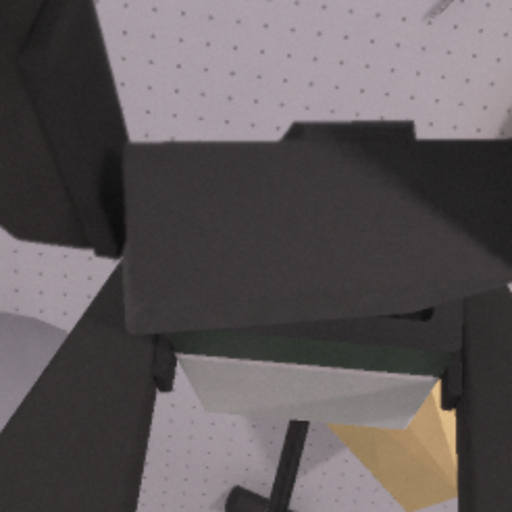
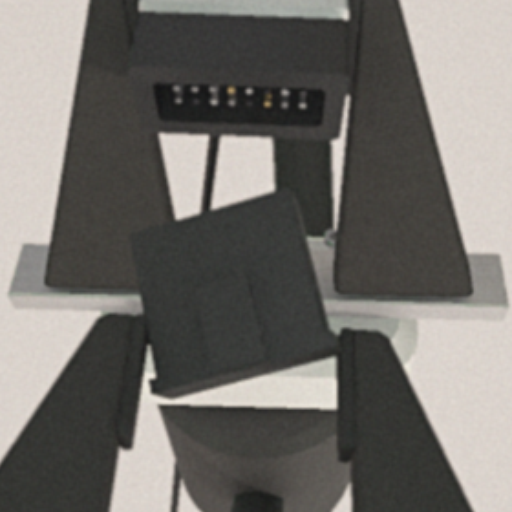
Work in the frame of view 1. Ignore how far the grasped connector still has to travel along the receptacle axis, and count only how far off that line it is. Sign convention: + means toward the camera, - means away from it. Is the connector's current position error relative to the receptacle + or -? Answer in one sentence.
The error is +.

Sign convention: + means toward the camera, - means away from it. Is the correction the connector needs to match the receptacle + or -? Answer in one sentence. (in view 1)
The correction is -.

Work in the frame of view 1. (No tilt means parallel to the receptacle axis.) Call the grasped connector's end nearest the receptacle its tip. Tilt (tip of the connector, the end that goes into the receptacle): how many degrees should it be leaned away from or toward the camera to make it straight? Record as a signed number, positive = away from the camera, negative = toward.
-12°

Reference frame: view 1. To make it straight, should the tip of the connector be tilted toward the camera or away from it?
The tip should be tilted 12° toward the camera.

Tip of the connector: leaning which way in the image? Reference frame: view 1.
Left

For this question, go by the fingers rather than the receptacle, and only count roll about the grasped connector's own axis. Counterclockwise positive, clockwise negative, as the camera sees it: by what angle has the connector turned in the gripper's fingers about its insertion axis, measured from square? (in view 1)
15°

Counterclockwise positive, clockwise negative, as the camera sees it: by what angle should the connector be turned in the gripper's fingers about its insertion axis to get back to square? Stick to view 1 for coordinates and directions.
-15°

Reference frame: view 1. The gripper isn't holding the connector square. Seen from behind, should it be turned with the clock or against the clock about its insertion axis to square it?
It should be turned with the clock.

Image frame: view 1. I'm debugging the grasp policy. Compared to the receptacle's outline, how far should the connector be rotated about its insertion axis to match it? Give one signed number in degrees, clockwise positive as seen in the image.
13°

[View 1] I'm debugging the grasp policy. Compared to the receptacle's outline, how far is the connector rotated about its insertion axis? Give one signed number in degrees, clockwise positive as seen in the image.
-13°

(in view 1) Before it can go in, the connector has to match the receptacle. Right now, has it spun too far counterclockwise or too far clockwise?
counterclockwise

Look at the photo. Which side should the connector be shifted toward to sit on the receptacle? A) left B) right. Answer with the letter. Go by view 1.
B

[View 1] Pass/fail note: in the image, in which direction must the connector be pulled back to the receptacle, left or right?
Right
